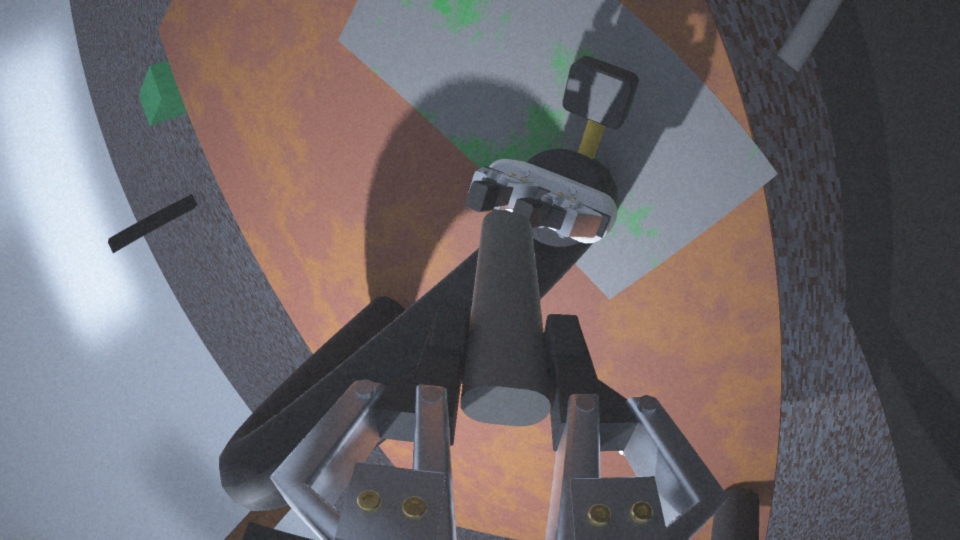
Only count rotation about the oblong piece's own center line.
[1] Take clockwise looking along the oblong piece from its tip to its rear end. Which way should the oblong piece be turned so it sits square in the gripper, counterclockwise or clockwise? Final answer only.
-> Clockwise

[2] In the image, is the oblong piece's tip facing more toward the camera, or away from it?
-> Away

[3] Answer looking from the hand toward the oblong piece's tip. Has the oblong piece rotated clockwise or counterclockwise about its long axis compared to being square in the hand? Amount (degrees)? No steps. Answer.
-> 5 degrees clockwise

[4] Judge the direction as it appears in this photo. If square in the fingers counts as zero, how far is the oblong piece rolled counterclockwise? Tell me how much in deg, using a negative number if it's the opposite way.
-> -5
